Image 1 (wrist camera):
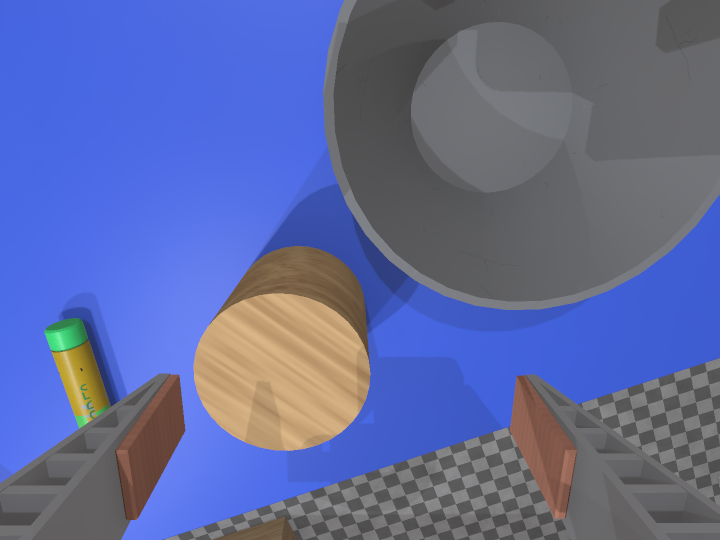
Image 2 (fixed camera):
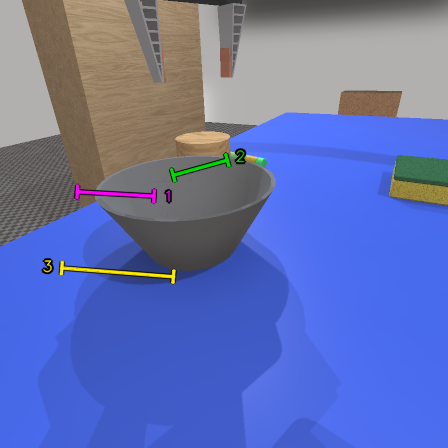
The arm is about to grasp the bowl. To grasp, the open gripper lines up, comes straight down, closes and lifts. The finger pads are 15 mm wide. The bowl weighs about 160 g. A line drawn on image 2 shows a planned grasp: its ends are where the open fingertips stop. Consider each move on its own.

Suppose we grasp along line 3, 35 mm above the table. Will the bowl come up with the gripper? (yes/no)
no

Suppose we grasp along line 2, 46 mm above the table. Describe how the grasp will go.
A finger hits the cylinder on the way in.

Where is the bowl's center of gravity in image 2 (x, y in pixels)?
(190, 217)
